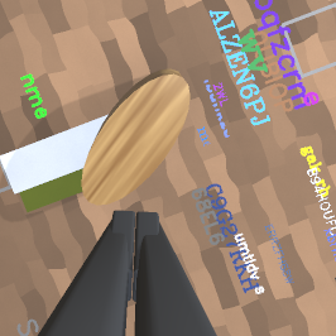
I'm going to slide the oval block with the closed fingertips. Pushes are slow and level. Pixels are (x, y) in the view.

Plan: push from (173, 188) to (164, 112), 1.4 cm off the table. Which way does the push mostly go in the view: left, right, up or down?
up

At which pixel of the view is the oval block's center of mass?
(136, 133)

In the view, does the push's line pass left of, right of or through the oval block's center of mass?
Right of it

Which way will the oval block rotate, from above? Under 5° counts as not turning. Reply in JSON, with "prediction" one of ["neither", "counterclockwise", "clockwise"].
{"prediction": "counterclockwise"}
